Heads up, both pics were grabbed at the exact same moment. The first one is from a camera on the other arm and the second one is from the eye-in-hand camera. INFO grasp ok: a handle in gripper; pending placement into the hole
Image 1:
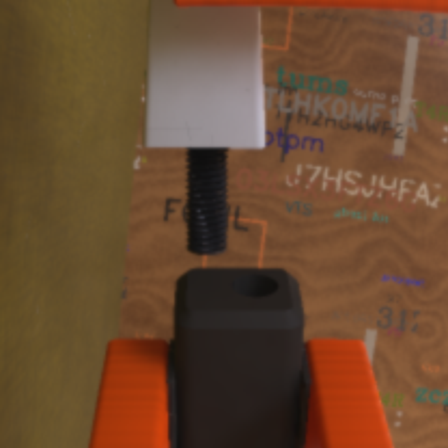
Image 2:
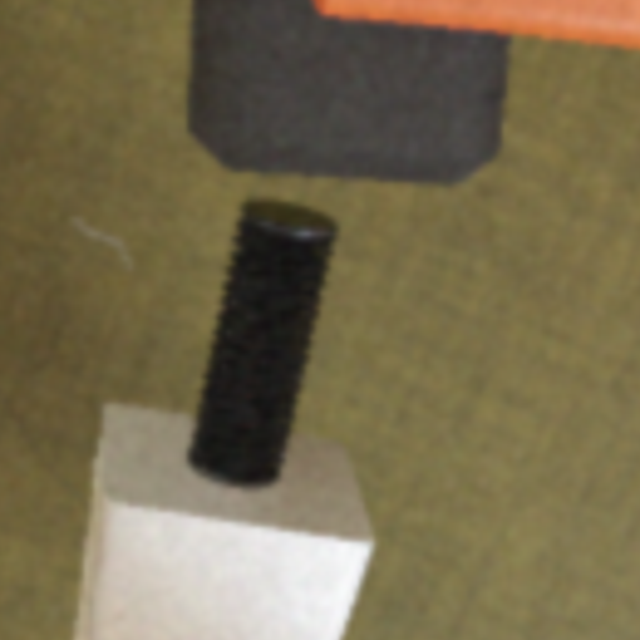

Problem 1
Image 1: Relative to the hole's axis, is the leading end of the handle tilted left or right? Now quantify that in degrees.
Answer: 0 degrees
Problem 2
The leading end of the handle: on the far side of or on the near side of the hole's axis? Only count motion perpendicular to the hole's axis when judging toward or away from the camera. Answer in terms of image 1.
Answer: Far side
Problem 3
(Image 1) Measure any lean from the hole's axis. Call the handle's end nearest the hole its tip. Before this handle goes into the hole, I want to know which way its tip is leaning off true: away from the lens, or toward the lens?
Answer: Toward the lens
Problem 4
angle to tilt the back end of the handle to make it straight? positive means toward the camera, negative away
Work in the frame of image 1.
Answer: +9°
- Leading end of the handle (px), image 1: (206, 249)
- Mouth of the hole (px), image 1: (255, 285)
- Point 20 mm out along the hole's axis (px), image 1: (258, 188)
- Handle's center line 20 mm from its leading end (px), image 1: (206, 145)
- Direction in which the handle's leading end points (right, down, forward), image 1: [0.00, 0.88, 0.48]
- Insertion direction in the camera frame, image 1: [0.00, 0.80, 0.60]
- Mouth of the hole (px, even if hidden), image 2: (323, 156)
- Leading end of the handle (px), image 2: (290, 213)
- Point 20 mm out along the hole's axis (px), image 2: (305, 417)
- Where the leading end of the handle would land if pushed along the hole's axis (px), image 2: (295, 127)
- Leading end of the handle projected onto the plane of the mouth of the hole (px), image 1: (207, 281)
